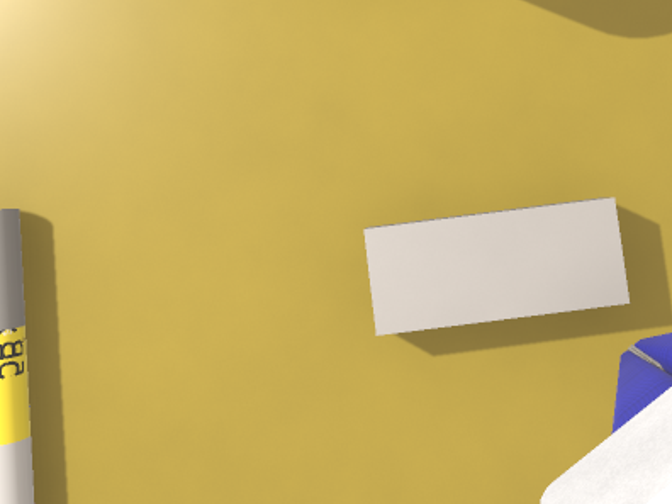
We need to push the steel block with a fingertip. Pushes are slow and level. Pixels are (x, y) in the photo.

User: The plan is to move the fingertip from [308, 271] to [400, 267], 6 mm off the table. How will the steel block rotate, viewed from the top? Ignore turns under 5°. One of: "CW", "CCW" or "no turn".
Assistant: no turn
